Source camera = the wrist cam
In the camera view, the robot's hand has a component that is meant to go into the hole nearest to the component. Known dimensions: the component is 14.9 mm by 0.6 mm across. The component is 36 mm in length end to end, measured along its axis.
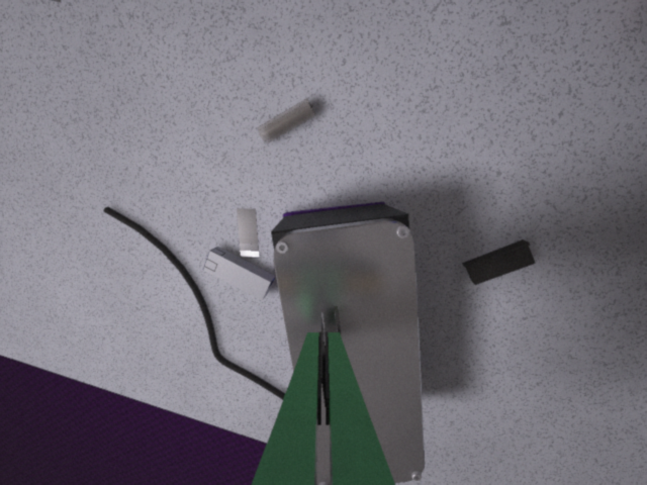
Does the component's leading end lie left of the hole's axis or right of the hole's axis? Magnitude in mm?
left, 7.1 mm
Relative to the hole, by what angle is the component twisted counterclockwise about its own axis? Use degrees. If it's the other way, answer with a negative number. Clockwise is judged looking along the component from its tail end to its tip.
-2
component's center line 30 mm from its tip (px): (323, 377)
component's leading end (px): (323, 325)
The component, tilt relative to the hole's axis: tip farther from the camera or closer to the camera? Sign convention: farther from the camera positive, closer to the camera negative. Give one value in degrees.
-8
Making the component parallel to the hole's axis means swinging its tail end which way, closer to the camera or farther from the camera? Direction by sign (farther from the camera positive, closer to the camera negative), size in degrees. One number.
-8
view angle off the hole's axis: 31 deg
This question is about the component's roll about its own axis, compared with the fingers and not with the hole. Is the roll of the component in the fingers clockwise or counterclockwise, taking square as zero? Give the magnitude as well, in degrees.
counterclockwise, 5 deg
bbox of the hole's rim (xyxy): [334, 306, 341, 335]
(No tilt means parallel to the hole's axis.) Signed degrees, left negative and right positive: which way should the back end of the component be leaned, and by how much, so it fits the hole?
+2°
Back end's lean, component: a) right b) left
b
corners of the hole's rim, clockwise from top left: (334, 306), (337, 306), (341, 335), (338, 335)
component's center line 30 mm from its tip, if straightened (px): (324, 368)
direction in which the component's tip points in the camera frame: [0.00, -0.38, 0.93]
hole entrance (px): (337, 321)
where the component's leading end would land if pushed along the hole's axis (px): (323, 323)
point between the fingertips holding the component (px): (323, 343)
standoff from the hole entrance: 1.4 mm
